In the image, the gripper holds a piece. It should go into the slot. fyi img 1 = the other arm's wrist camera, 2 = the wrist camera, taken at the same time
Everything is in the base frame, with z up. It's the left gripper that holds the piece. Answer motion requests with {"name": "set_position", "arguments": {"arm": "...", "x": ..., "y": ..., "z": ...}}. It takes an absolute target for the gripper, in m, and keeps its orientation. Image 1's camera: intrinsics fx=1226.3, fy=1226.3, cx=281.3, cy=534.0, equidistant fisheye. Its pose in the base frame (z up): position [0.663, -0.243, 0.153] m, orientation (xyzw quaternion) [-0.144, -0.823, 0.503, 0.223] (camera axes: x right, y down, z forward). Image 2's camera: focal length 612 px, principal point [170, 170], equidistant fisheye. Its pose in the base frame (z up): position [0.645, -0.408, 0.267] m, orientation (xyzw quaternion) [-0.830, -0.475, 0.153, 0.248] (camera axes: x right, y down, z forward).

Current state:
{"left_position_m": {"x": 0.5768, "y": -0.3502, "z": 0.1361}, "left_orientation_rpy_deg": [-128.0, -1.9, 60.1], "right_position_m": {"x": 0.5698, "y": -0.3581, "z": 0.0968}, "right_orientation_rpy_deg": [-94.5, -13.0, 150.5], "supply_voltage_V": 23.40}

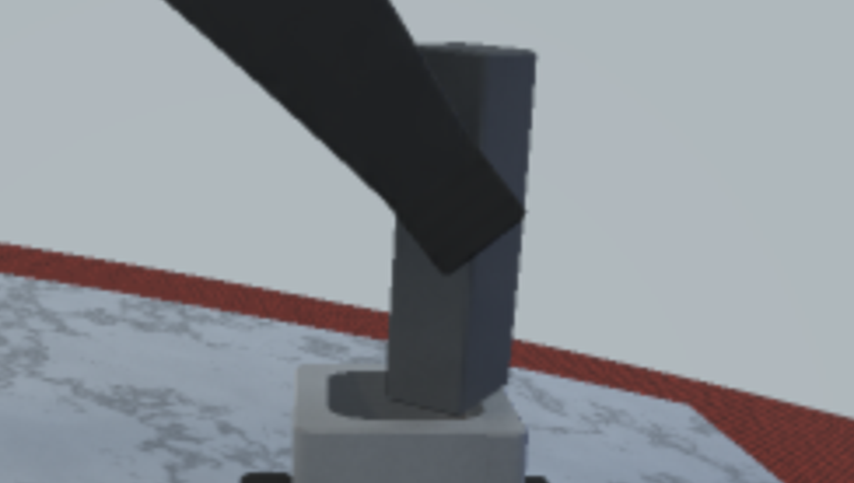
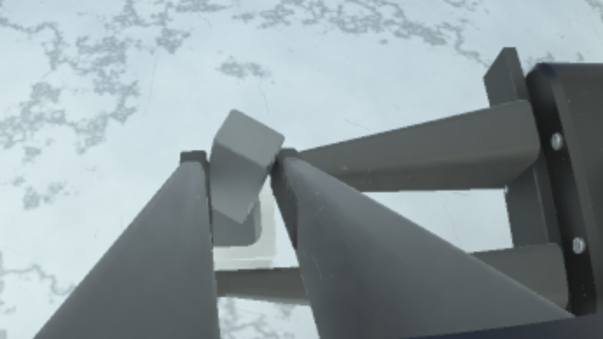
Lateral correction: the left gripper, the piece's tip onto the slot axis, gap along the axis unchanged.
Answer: {"name": "set_position", "arguments": {"arm": "left", "x": 0.5801, "y": -0.3544, "z": 0.1349}}
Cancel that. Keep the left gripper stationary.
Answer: {"name": "set_position", "arguments": {"arm": "left", "x": 0.5768, "y": -0.3502, "z": 0.1361}}
